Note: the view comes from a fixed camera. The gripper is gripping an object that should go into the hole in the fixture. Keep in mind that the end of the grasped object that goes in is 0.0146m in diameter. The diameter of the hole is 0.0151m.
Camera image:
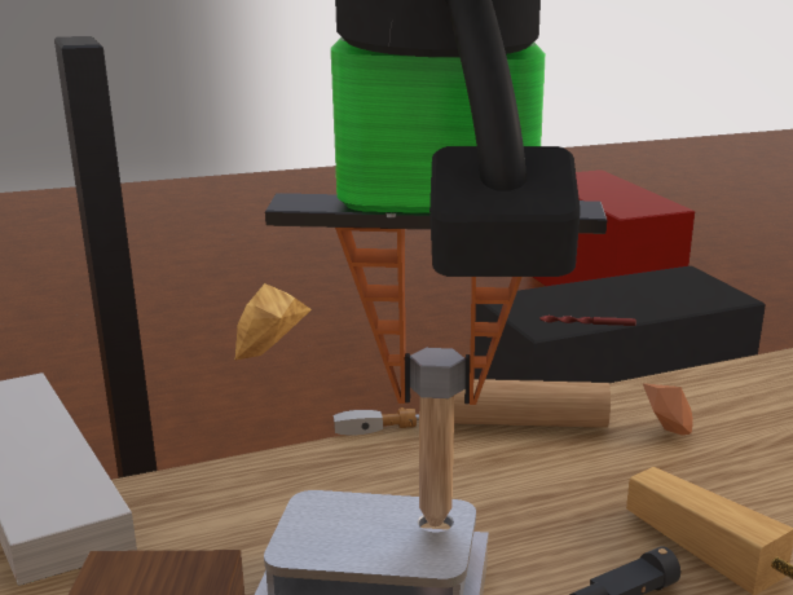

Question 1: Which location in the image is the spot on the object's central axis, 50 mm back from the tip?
(436, 421)
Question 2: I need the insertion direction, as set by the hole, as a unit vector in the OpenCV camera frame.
[-0.03, 0.90, 0.44]
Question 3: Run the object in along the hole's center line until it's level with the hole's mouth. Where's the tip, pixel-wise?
(435, 527)
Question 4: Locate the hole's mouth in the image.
(435, 522)
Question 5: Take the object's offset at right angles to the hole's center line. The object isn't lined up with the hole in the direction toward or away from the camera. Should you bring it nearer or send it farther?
Farther
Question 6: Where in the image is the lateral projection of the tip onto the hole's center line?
(435, 517)
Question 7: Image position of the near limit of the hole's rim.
(435, 531)
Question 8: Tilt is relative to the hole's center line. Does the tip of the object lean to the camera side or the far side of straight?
It leans to the camera side, by 2°.
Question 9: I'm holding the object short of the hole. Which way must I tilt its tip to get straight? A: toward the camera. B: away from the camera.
B
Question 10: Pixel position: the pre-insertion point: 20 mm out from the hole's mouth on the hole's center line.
(435, 483)
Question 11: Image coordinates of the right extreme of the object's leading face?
(441, 523)
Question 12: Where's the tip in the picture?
(435, 523)
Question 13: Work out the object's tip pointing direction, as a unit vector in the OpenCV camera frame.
[-0.04, 0.91, 0.41]
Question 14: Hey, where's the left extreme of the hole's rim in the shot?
(418, 522)
